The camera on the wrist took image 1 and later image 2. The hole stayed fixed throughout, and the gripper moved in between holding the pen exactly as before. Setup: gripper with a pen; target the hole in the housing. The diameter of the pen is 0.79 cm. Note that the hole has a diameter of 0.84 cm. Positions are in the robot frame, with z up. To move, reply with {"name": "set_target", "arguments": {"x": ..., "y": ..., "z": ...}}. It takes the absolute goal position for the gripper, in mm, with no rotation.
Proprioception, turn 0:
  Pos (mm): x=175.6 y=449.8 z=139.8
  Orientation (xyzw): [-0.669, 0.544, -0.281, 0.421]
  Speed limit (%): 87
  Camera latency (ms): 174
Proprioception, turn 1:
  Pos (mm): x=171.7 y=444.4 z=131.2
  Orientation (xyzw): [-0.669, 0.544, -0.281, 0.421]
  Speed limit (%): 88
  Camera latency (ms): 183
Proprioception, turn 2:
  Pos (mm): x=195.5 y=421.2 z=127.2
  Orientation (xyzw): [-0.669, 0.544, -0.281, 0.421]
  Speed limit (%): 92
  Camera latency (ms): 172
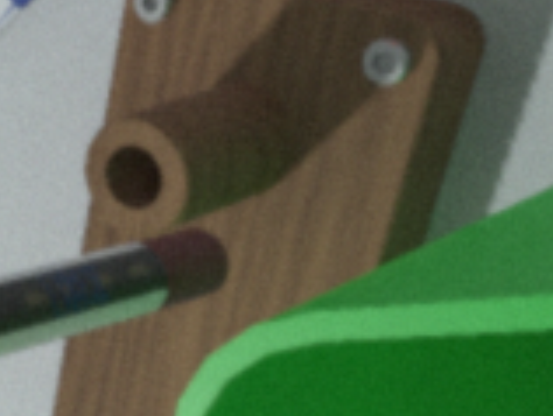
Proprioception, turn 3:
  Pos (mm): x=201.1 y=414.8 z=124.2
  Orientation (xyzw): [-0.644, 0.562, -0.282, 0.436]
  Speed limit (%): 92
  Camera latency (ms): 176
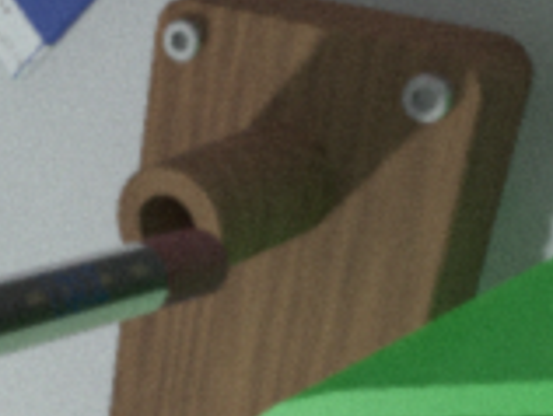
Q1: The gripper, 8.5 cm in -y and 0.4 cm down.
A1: {"name": "set_target", "arguments": {"x": 201.1, "y": 329.8, "z": 120.2}}
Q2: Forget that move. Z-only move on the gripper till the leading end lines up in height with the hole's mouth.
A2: {"name": "set_target", "arguments": {"x": 201.1, "y": 414.8, "z": 115.7}}
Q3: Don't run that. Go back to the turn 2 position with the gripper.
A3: {"name": "set_target", "arguments": {"x": 195.5, "y": 421.2, "z": 127.2}}
